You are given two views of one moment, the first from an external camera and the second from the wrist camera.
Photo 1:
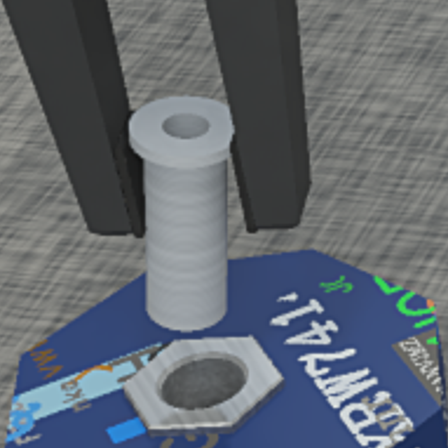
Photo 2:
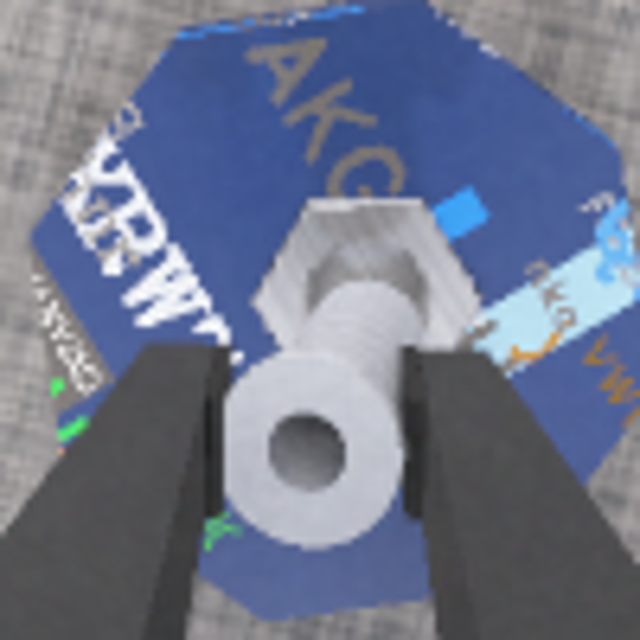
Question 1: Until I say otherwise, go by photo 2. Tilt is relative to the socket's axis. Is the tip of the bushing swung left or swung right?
It's swung right.
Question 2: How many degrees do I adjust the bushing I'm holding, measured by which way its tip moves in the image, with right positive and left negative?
-10°
